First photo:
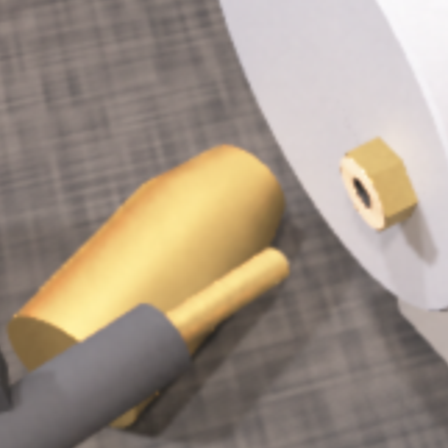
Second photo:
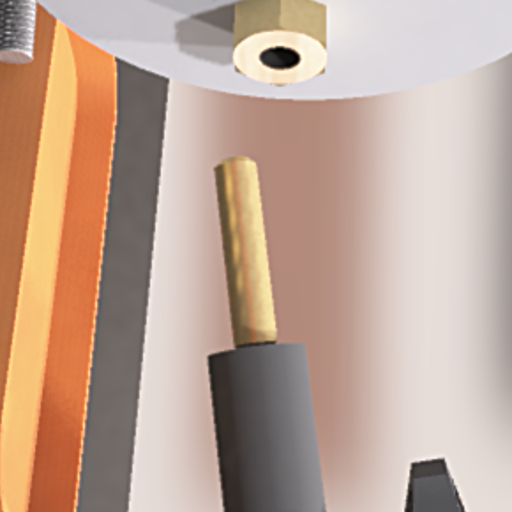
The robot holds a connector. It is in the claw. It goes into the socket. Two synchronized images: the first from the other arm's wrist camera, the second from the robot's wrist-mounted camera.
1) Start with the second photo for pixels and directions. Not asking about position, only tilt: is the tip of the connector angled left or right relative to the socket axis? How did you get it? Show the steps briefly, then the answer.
Tip at (234, 160)
30 mm back along its center line: (271, 485)
If it were straight, that would be at (221, 478)
The difference has a component of 50.3 px right
At about 11.68 px/mm, that's 50.3 / 11.68 = 4.3 mm
Its tail end leans asin(4.3 / 30) = 8° that way, so its tip points left
Final answer: left

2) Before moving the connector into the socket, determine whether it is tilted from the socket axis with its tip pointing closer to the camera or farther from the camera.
closer

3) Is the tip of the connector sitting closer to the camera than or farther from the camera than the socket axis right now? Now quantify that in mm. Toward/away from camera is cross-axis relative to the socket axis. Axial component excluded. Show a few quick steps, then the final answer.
The second photo: tip at (234, 160), socket at (280, 58)
The first photo: tip at (280, 261), socket at (362, 193)
Let g be the gap along the axis, d the offset away from the second photo's camera, and s the offset to the right in the second photo
s ≈ -4.1 mm
In the second photo it looks 9.7 mm out along the axis: 0.83 g + 0.56 d + 0.01 s = 9.7
In the first photo it looks 12.2 mm out along the axis: 0.95 g - 0.21 d - 0.23 s = 12.2
Solving: g = 11.8 mm, d = -0.1 mm
Final answer: closer, 0.1 mm
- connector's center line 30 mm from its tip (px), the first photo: (76, 395)
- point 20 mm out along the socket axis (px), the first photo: (213, 269)
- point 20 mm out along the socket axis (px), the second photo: (276, 241)
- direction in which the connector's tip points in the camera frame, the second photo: [-0.12, -0.97, 0.21]
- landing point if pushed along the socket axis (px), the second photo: (238, 55)
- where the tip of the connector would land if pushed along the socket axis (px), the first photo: (365, 217)
